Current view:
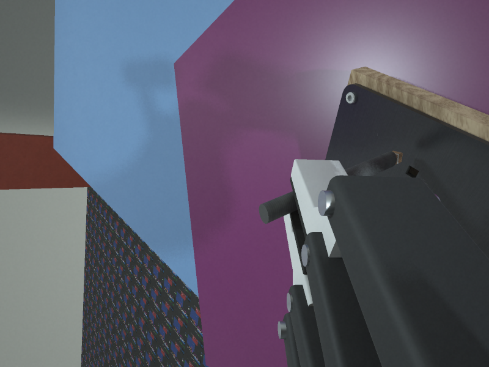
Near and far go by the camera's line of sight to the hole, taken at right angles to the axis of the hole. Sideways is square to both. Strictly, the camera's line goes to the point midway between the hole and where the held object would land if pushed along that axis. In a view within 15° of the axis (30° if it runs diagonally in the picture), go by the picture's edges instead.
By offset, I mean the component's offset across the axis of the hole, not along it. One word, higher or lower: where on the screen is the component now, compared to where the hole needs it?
higher
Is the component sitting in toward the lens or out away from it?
in
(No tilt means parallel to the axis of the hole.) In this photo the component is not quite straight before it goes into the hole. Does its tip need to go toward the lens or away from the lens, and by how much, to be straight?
Toward the lens, 2°
